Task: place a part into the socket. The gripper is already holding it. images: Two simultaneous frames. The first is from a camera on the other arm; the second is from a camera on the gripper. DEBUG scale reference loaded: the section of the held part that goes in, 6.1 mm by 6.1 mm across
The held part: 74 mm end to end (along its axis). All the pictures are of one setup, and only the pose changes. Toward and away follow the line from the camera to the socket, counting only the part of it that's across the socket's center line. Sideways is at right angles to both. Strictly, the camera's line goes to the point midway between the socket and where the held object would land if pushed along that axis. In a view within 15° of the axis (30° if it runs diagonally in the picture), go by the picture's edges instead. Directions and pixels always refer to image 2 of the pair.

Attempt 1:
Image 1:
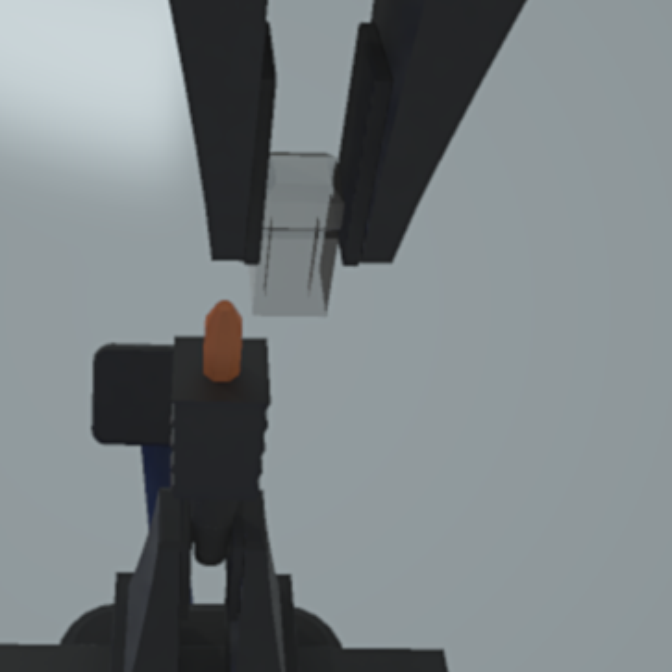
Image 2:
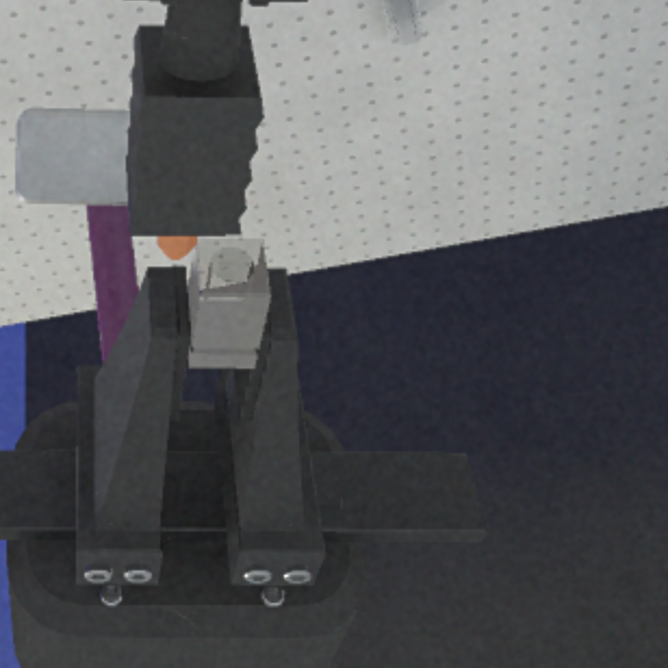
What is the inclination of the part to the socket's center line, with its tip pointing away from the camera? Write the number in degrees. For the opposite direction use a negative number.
0
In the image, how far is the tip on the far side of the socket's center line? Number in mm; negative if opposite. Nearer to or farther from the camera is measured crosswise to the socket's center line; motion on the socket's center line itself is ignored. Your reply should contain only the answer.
-2.0
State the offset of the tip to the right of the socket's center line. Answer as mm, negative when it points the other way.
-9.4
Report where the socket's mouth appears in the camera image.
(232, 265)
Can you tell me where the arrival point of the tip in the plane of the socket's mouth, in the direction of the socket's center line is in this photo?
(173, 264)

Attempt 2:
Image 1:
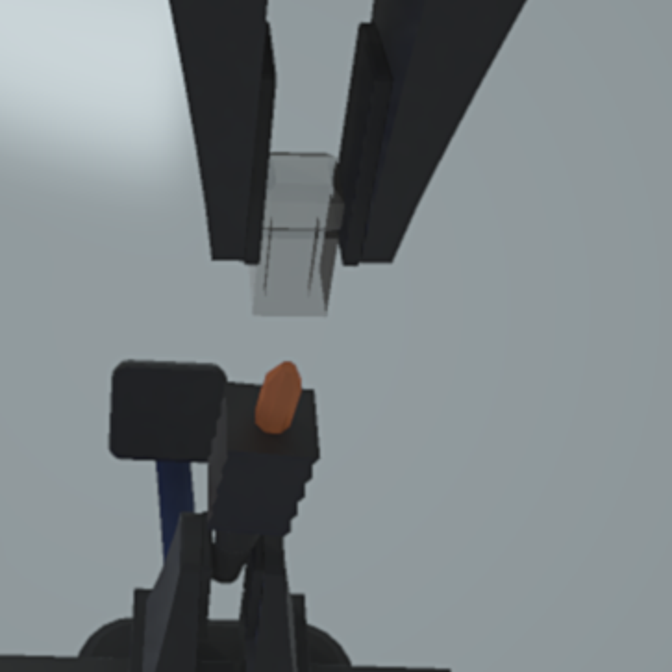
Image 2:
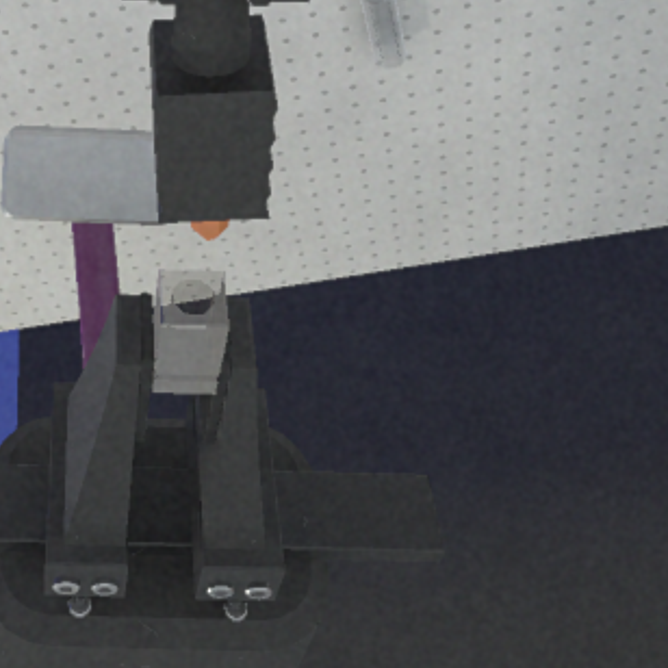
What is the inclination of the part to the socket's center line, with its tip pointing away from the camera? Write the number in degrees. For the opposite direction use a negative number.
5
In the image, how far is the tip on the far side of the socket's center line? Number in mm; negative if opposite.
2.8
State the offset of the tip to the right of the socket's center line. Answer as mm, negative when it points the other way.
0.9
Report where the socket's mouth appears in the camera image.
(193, 296)
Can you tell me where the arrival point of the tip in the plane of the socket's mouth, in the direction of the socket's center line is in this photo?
(200, 283)

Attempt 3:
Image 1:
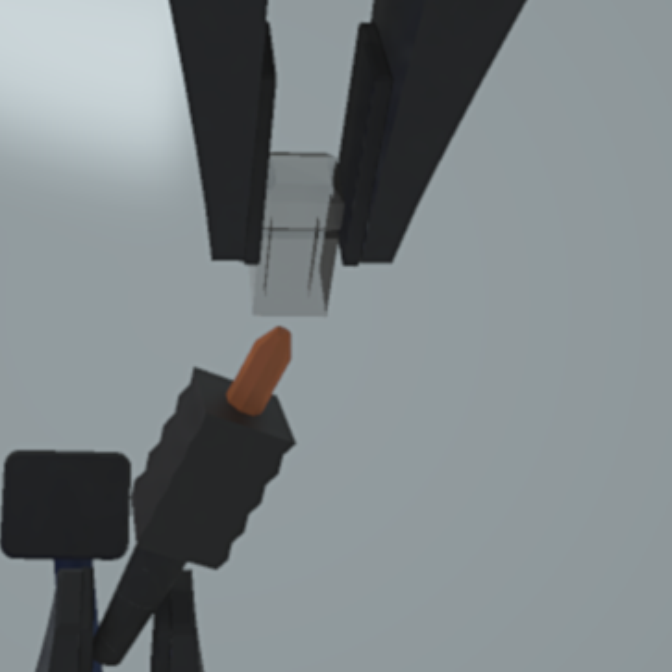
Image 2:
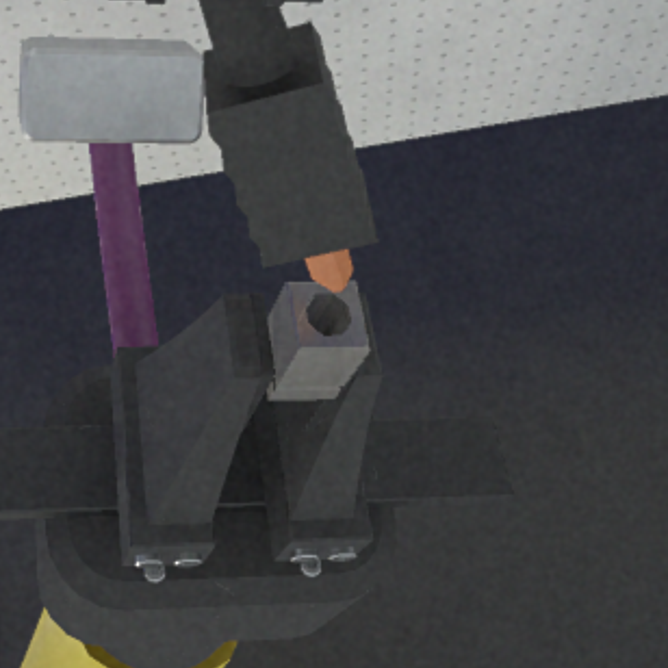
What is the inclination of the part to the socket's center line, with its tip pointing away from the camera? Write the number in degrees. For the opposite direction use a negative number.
-1
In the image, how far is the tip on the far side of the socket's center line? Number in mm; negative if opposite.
1.5
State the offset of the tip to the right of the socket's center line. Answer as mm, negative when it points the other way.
-1.1
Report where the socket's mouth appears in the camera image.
(328, 314)
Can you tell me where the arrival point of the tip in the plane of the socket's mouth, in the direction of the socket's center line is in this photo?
(326, 303)

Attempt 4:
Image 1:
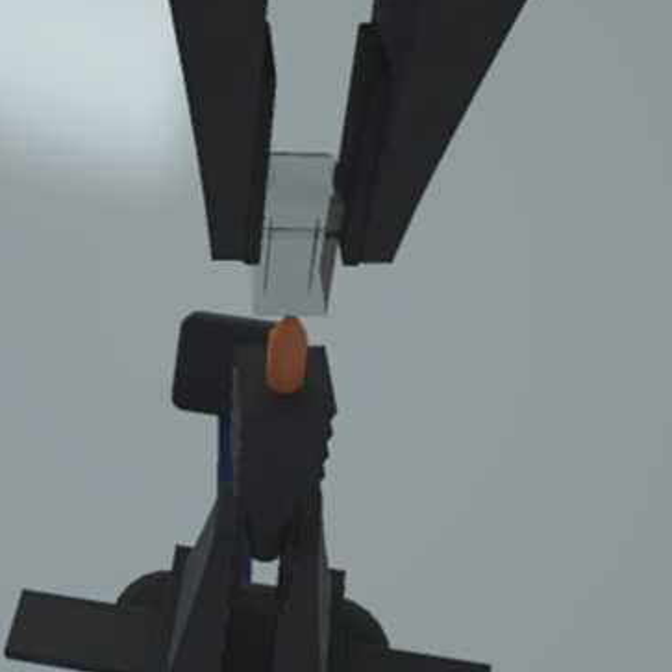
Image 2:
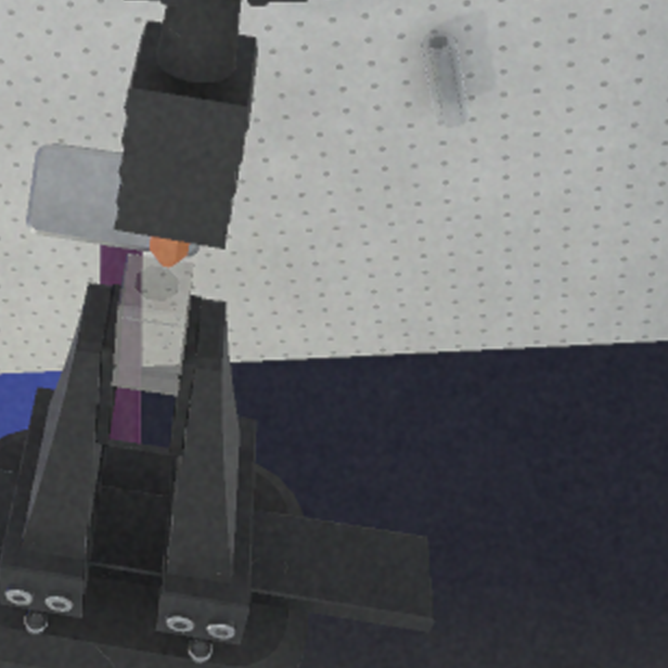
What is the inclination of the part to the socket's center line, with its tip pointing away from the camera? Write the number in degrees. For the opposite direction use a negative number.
2
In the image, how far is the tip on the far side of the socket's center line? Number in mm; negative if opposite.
0.0
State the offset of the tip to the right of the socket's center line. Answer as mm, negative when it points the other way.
1.3
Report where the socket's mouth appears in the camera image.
(156, 283)
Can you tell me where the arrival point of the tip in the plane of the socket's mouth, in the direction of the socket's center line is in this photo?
(164, 284)

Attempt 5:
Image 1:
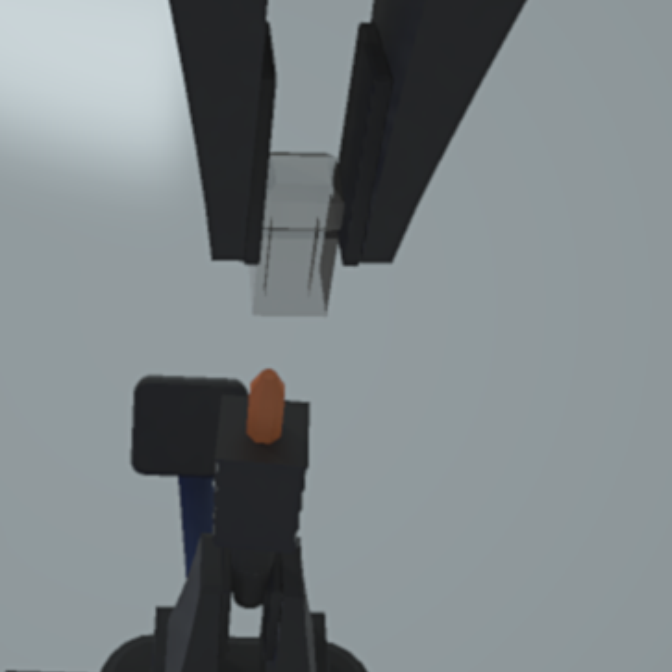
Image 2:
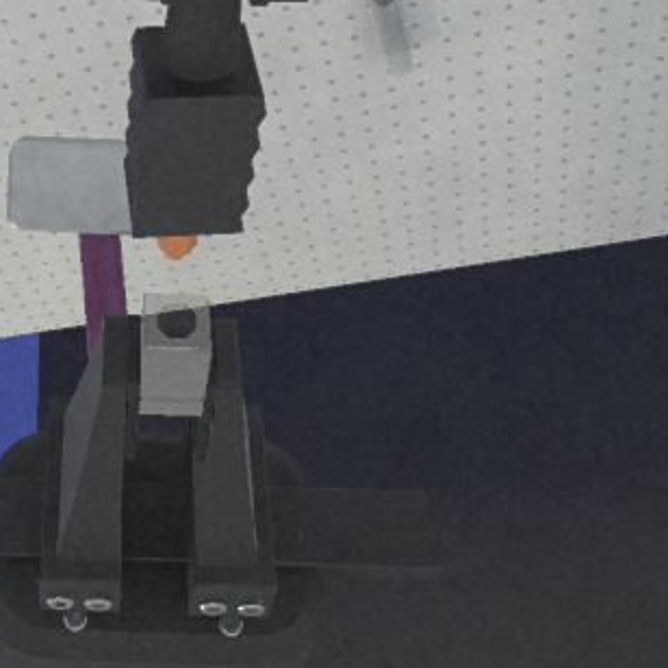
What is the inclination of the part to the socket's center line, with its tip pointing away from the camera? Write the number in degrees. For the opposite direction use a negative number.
0
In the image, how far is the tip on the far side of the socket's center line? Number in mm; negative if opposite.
0.7
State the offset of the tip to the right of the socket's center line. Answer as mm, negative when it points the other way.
-1.5
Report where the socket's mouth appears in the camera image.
(177, 320)
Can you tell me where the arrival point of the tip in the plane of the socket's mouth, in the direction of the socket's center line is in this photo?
(168, 316)
